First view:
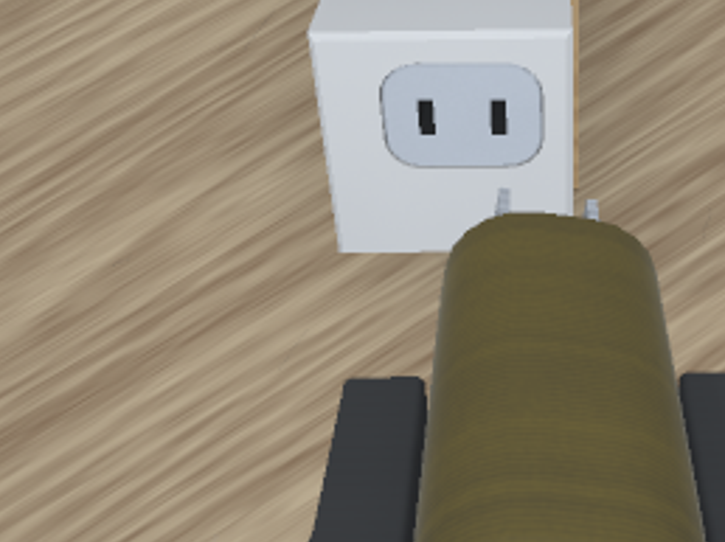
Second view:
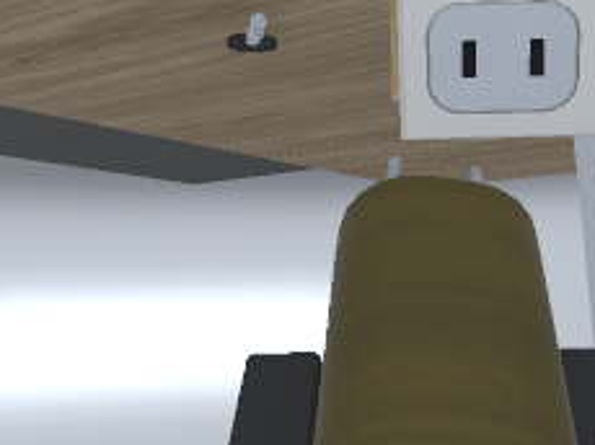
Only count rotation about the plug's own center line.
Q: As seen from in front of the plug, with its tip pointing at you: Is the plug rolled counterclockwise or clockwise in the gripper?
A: counterclockwise
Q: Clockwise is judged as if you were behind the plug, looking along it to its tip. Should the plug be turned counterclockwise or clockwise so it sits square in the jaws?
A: counterclockwise
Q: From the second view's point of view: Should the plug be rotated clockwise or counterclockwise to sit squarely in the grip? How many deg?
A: 10 degrees counterclockwise
